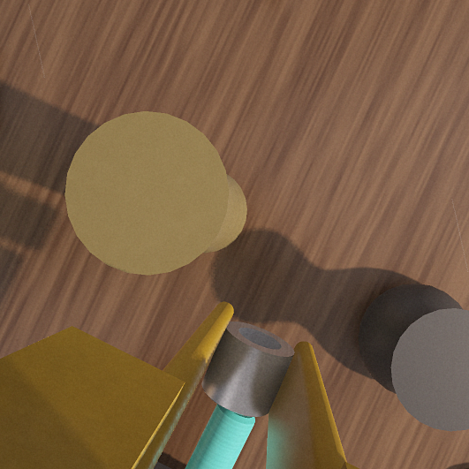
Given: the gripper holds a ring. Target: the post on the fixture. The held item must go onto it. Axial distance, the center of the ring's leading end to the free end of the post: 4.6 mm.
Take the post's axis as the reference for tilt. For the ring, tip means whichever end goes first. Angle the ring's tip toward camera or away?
toward
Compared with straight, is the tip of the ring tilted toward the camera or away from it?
The tip is tilted 3° away from the camera.
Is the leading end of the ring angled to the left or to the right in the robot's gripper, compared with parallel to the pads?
right
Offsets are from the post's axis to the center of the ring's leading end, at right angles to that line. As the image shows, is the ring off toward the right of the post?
No
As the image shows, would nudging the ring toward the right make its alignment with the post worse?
No
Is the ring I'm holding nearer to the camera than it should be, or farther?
It's nearer than it should be.
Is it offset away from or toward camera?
Toward
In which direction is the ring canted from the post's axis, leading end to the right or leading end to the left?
right
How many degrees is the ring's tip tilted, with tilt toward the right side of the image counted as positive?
4°
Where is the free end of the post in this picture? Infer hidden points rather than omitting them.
(238, 407)
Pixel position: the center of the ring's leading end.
(236, 395)
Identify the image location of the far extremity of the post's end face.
(241, 402)
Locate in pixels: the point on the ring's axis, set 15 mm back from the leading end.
(257, 344)
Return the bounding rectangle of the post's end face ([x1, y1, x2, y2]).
[223, 398, 253, 418]
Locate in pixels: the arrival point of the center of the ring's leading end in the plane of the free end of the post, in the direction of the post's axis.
(228, 411)
